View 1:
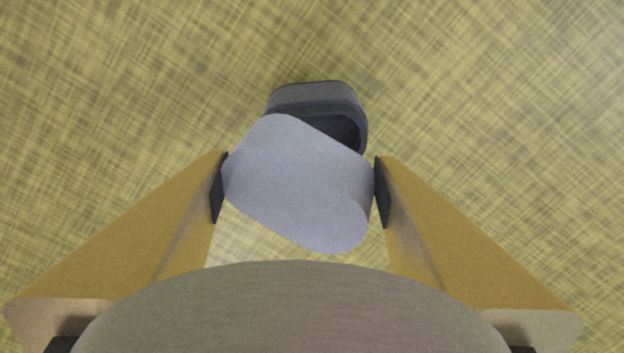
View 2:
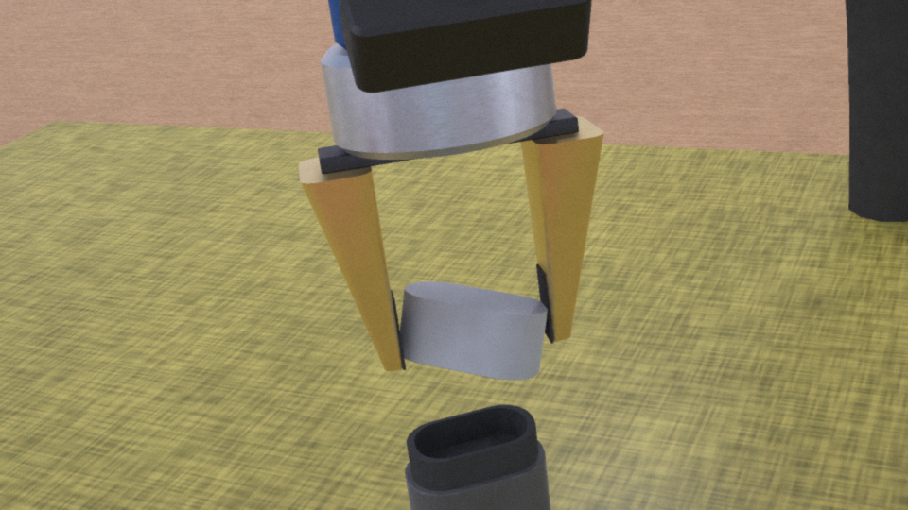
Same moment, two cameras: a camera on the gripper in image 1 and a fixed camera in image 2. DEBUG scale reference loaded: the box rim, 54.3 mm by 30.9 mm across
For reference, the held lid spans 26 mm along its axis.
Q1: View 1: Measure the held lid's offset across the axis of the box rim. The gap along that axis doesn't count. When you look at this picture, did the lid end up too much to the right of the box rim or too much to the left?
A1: left
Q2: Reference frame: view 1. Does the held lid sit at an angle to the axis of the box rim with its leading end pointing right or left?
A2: right
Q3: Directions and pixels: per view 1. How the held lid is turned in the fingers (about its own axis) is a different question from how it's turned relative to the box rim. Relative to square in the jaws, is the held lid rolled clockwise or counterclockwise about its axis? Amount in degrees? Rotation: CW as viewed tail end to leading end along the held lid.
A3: clockwise, 24.0°
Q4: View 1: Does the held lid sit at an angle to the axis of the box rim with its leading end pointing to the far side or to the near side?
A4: near side
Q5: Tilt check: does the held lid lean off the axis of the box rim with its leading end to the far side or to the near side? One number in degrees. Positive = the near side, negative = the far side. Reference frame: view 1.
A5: +10.1
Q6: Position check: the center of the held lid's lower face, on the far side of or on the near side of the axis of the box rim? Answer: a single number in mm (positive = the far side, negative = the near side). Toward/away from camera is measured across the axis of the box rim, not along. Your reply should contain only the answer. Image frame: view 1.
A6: -3
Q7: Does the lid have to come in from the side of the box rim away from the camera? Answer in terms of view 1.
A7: No
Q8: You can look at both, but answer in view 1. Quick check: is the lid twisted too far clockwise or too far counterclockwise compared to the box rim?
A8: clockwise
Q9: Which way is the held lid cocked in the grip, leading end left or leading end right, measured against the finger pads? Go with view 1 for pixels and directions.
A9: right
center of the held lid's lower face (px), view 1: (310, 165)
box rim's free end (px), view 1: (314, 142)
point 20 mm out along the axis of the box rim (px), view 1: (314, 157)
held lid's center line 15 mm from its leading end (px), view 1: (300, 186)
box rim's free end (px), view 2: (471, 432)
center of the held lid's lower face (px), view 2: (468, 360)
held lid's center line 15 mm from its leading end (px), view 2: (472, 324)
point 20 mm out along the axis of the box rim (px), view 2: (465, 391)
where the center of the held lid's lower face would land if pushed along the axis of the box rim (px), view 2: (478, 435)
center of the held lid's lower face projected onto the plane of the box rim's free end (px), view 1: (309, 135)
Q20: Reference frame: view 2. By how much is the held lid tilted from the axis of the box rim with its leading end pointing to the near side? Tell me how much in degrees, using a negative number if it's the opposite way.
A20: +12.8
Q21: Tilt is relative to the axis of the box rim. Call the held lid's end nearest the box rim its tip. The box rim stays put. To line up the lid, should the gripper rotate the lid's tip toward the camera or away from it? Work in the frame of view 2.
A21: Rotate the tip 12.8° away from the camera.
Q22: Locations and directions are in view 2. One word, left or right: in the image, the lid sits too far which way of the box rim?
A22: right
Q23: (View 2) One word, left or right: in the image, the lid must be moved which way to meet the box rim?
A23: left
